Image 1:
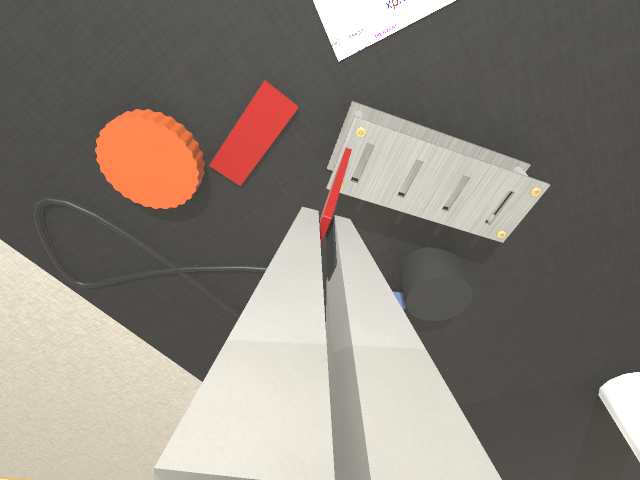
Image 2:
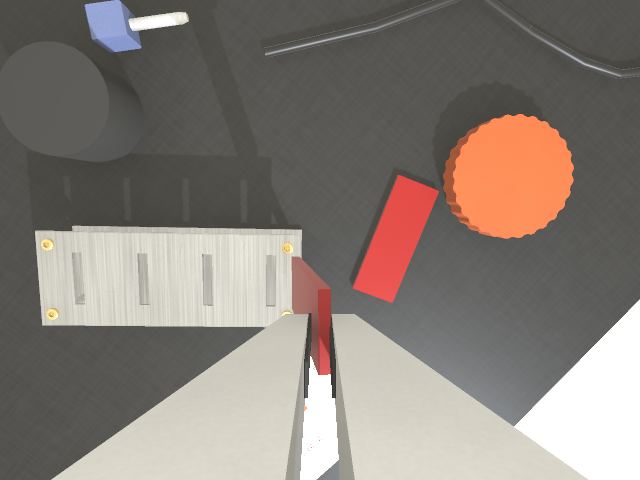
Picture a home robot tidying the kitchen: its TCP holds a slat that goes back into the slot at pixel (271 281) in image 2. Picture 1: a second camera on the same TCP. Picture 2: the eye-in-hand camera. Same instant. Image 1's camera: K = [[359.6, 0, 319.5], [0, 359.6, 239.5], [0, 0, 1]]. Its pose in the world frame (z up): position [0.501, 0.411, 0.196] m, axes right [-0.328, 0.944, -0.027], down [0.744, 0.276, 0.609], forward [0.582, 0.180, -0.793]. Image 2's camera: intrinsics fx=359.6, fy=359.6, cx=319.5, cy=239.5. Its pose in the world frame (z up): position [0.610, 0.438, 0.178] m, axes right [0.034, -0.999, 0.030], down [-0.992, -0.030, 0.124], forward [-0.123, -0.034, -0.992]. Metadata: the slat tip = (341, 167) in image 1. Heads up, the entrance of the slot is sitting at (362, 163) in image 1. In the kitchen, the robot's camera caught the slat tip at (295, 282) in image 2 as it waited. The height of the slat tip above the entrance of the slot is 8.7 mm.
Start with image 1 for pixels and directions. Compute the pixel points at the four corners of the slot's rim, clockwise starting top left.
(367, 142), (374, 145), (357, 183), (350, 181)
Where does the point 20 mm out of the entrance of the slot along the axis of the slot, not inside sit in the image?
(364, 182)
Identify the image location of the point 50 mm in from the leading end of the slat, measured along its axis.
(323, 224)
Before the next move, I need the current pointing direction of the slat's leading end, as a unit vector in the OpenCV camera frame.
[0.18, -0.59, 0.79]
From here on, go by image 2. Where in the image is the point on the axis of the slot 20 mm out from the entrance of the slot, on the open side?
(265, 293)
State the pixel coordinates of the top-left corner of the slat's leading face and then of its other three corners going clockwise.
(291, 256), (299, 256), (299, 308), (292, 308)
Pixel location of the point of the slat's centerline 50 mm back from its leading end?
(317, 319)
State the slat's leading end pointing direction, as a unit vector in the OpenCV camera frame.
[-0.18, -0.09, 0.98]
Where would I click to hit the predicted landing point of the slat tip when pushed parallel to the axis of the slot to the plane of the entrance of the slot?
(296, 277)
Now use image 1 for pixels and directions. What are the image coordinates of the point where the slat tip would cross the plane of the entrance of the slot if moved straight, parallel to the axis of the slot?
(341, 160)
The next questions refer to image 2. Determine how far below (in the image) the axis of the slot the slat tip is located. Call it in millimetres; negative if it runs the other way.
-1.3
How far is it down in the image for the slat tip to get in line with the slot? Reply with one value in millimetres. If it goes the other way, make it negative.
1.3
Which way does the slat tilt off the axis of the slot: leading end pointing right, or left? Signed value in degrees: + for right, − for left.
-9
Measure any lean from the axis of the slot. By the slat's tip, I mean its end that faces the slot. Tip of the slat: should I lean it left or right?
Right.
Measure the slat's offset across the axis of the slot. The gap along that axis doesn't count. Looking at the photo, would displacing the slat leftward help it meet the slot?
Yes
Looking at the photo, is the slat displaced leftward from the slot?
No
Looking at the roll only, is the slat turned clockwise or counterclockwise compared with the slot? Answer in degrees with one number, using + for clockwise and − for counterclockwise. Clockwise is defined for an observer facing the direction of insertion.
-1
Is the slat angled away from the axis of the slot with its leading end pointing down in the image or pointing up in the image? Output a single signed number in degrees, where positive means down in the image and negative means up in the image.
2
